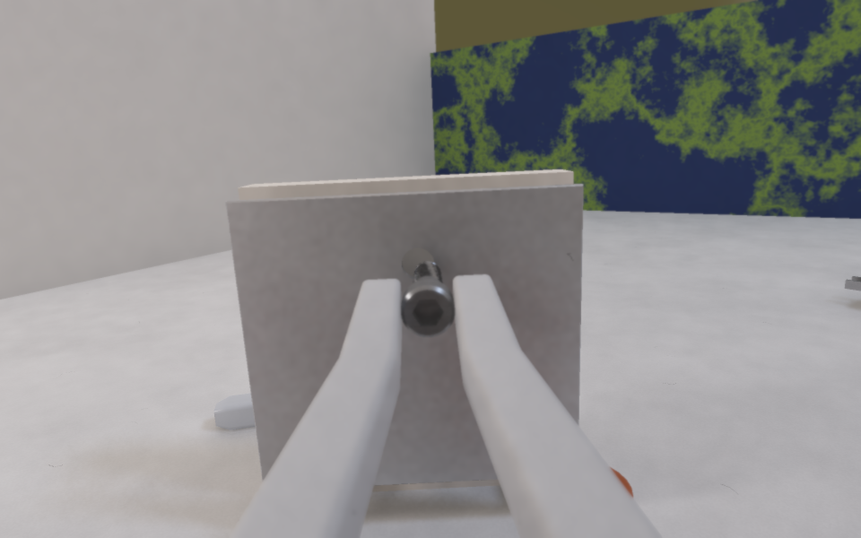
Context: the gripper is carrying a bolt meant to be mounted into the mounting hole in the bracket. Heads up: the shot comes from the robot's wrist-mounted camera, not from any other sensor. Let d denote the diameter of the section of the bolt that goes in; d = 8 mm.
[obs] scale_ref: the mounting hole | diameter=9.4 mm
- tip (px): [427, 274]
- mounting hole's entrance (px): [417, 263]
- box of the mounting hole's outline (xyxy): [401, 248, 434, 279]
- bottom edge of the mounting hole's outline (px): [417, 279]
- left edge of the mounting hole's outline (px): [401, 264]
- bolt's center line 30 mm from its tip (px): [427, 307]
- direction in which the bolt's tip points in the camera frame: [0.00, -0.25, 0.97]
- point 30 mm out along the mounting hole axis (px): [417, 291]

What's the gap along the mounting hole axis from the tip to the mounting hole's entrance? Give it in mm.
Hard to tell when looking along the axis: about 0 to 5 mm. A look from the side would help.
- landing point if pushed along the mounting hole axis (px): [427, 272]
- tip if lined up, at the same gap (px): [417, 265]
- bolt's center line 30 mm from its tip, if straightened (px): [429, 304]

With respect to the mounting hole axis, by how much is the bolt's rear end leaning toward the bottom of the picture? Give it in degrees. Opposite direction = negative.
1

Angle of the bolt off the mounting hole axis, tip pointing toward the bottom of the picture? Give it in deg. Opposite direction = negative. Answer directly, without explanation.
-1

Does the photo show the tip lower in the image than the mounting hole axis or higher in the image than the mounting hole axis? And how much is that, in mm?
lower, 2.6 mm

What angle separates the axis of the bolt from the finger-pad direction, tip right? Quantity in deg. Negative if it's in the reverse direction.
1

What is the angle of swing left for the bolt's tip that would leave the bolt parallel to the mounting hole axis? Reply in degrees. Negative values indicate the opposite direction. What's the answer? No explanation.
1
